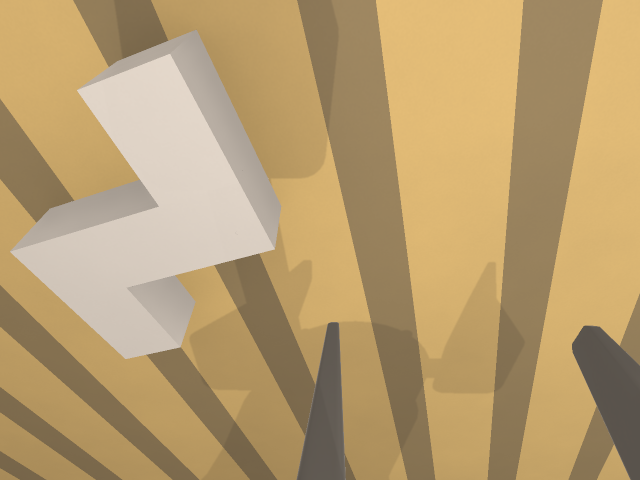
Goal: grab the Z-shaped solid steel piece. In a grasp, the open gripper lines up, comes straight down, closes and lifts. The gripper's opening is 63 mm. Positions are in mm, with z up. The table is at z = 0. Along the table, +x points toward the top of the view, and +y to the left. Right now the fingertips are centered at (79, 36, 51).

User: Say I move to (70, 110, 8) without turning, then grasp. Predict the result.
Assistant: A finger hits the Z-shaped solid steel piece on the way in.

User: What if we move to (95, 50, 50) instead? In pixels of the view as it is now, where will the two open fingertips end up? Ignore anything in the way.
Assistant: (283, 286) and (544, 289)
